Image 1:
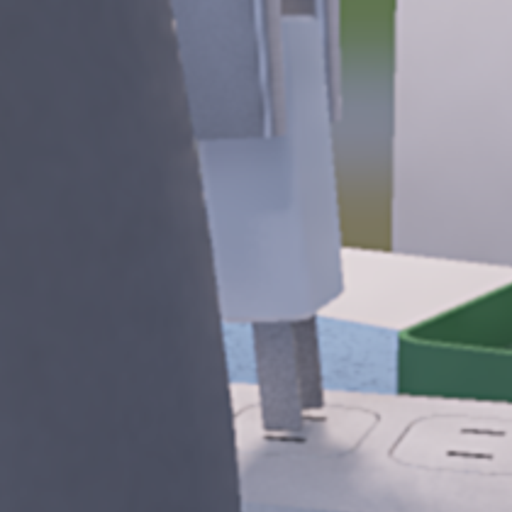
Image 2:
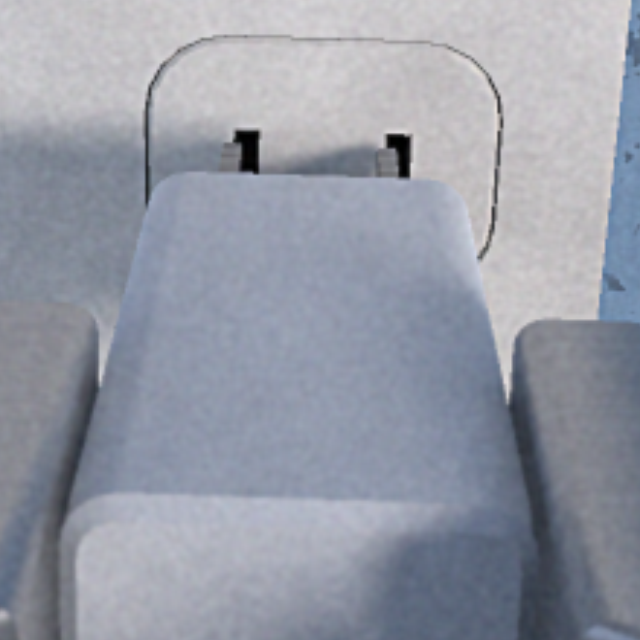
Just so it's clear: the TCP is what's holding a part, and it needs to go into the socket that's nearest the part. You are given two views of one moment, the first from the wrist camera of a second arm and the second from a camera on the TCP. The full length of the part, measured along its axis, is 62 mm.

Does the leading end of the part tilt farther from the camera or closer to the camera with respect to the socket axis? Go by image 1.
closer
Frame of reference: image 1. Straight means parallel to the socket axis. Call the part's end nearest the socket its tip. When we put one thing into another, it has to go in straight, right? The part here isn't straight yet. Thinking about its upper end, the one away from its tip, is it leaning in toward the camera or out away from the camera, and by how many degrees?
Out away from the camera, 2 degrees.
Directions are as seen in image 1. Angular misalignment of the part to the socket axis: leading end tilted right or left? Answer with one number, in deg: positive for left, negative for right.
-6
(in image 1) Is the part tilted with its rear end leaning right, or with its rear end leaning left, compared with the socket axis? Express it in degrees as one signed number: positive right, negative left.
-6
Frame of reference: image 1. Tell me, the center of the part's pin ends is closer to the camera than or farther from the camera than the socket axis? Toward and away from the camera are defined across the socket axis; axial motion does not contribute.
closer
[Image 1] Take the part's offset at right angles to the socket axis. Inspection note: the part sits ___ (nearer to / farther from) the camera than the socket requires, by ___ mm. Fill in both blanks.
Nearer to, 1.1 mm
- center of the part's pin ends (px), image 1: (295, 419)
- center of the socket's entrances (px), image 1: (296, 428)
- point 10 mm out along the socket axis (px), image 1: (296, 367)
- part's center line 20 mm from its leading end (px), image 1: (282, 296)
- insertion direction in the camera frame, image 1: [0.01, 0.97, 0.25]
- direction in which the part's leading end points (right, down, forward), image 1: [0.11, 0.97, 0.21]
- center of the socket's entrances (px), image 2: (321, 169)
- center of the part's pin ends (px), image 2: (308, 179)
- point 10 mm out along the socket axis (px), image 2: (320, 227)
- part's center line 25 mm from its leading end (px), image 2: (305, 312)
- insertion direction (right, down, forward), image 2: [0.02, -0.38, 0.93]
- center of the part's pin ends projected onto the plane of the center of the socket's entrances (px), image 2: (308, 170)
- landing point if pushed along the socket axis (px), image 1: (294, 429)
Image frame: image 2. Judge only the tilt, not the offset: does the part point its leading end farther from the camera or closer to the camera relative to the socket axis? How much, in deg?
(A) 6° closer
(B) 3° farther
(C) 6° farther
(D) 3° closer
C
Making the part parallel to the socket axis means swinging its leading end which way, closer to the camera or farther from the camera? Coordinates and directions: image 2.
closer
